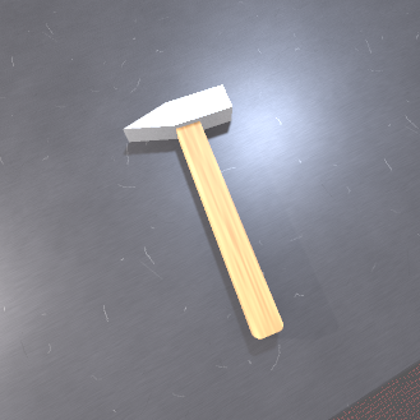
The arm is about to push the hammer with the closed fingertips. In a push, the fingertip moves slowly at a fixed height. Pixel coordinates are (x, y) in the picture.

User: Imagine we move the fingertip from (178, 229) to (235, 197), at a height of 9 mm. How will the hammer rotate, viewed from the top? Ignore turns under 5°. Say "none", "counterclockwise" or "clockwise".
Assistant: counterclockwise
